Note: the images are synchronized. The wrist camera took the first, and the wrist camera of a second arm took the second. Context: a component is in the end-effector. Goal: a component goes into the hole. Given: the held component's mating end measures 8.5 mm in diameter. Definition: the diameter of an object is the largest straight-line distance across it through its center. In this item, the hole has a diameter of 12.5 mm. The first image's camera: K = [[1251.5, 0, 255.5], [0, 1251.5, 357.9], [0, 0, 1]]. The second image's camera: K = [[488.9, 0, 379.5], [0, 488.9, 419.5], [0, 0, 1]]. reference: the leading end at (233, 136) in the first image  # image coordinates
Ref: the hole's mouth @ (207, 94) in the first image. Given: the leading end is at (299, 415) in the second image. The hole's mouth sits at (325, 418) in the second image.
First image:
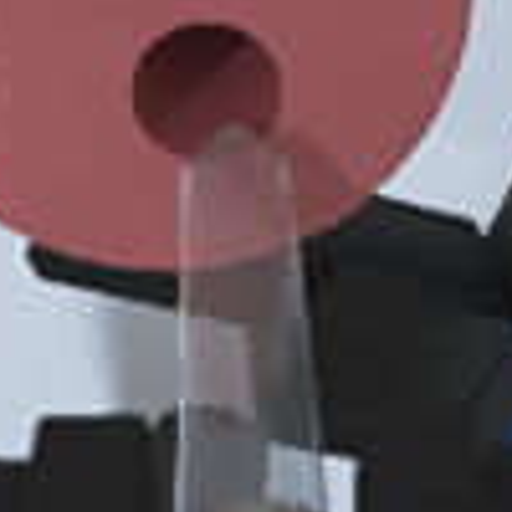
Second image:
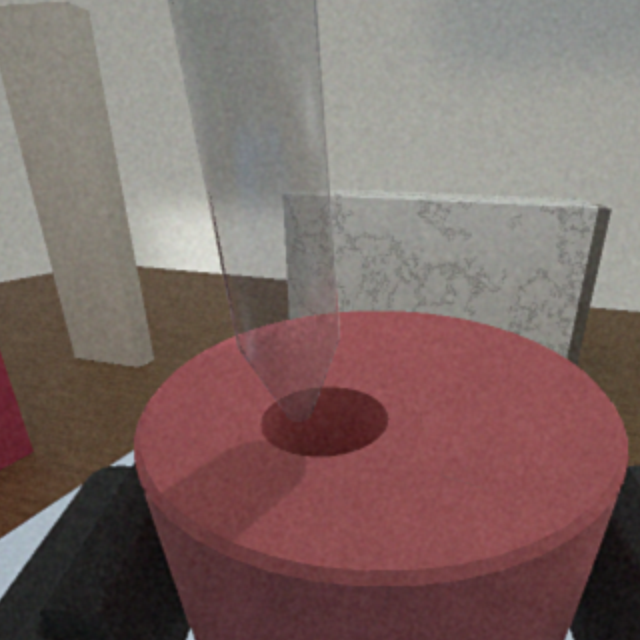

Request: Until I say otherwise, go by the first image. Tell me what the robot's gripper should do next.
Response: Move the component 2.1 mm left and 2.8 mm closer to the camera. Then push it straight in.

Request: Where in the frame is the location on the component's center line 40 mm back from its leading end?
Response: (250, 482)

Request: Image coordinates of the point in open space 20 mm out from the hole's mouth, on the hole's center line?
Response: (210, 222)

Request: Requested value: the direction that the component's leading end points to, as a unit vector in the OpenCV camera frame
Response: [-0.04, -0.63, 0.77]

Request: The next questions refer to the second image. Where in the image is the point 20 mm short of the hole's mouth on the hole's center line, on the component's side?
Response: (310, 196)

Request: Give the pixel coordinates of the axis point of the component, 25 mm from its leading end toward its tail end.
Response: (254, 80)

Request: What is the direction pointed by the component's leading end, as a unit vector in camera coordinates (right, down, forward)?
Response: [0.02, 0.83, 0.55]

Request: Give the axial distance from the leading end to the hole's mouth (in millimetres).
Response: 2.2 mm

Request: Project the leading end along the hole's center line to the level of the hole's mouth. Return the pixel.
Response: (301, 435)

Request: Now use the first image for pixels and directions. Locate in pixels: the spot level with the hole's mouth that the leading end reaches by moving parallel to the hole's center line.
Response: (233, 124)
